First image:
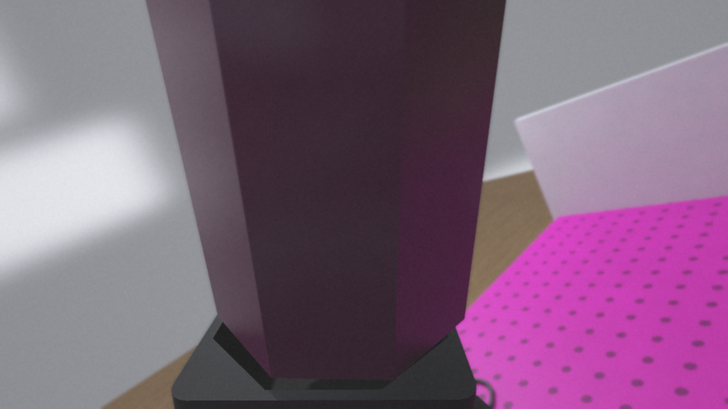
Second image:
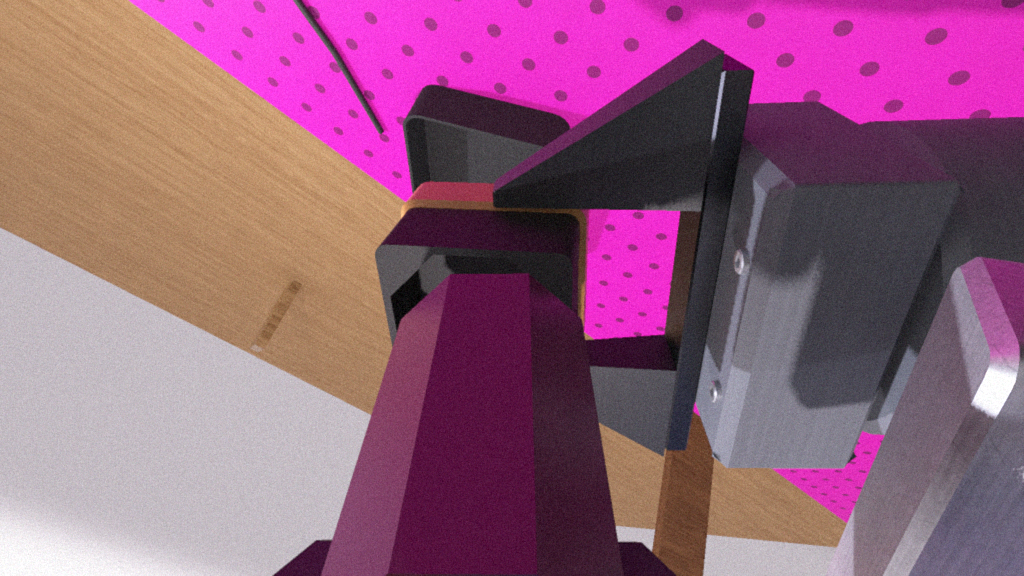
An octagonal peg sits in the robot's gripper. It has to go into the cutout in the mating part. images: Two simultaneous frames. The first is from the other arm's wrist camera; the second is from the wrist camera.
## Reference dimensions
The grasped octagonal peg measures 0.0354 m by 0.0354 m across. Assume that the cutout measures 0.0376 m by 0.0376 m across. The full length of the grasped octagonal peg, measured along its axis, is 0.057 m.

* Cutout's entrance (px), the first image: x=334, y=310
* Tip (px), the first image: x=343, y=284
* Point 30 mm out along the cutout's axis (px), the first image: x=328, y=142
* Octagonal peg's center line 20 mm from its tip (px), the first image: x=338, y=168
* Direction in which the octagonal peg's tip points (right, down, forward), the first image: [0.01, 0.90, 0.44]
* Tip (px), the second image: x=492, y=348
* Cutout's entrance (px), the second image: x=477, y=331
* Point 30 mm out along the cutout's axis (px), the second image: x=437, y=435
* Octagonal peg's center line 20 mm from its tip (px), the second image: x=487, y=422
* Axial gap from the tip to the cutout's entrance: 8.0 mm
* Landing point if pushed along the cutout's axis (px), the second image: x=500, y=325
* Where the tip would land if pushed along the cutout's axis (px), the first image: x=344, y=328
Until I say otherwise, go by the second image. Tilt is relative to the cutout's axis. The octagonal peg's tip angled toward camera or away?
away
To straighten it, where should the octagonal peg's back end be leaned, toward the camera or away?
It should be leaned away from the camera.
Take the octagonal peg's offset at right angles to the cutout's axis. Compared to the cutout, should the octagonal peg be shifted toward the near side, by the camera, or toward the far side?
Toward the far side, 3.8 mm.
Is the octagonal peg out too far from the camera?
No
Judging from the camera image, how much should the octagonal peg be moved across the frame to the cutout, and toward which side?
4.2 mm toward the left
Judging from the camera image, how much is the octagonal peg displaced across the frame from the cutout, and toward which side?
4.2 mm toward the right
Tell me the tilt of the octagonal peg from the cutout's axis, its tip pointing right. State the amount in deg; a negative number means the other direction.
-9
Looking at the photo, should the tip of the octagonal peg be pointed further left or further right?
It should be pointed further right.
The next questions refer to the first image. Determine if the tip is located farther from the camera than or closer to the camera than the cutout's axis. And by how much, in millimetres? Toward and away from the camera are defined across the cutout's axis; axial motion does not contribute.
5.4 mm closer
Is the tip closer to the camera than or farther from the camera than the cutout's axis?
Closer
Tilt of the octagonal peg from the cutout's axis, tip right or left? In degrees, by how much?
1° right
